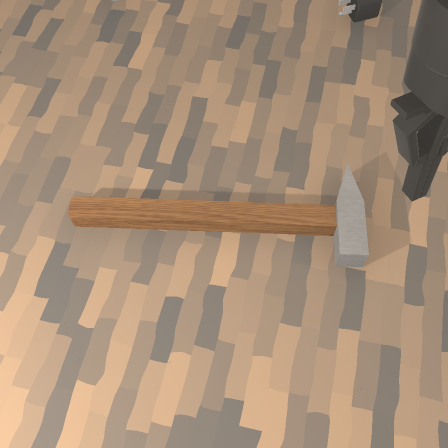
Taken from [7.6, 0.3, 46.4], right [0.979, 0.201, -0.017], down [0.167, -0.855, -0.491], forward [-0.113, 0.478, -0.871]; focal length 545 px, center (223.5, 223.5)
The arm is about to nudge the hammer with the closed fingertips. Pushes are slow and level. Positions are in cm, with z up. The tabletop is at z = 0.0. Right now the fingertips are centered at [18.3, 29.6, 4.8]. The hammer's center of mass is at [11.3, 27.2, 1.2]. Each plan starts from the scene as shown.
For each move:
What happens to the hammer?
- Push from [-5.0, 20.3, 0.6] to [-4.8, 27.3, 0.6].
It slides, and turns clockwise by about 15° (seen from above).
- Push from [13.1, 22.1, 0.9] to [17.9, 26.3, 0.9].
It slides, and turns counterclockwise by about 15° (seen from above).
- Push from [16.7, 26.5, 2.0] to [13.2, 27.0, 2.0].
It slides along with almost no turn.
